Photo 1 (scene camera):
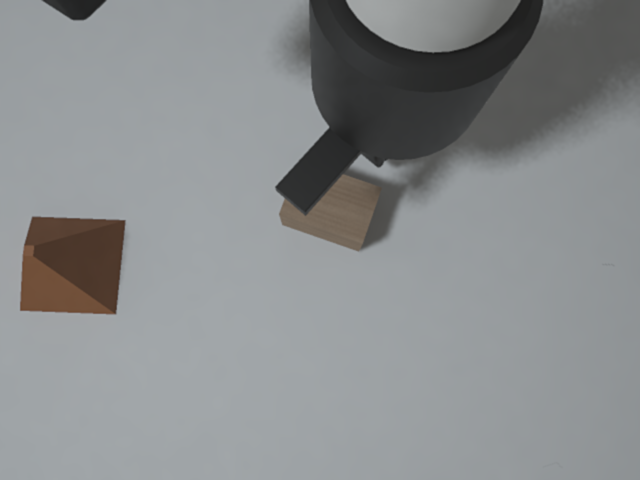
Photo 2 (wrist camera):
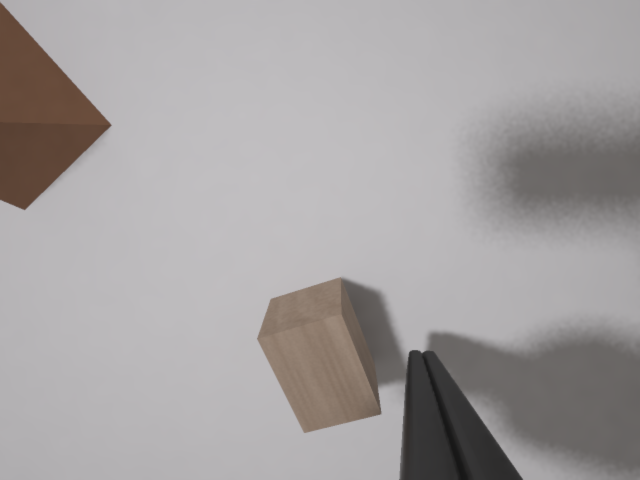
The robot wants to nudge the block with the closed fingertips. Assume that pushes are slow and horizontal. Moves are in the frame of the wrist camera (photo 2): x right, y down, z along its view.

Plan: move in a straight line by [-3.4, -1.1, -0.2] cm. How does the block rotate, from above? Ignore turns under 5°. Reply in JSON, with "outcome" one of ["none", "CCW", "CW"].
{"outcome": "CCW"}

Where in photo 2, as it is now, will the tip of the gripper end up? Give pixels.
[315, 332]

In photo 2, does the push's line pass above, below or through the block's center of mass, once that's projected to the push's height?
Above it
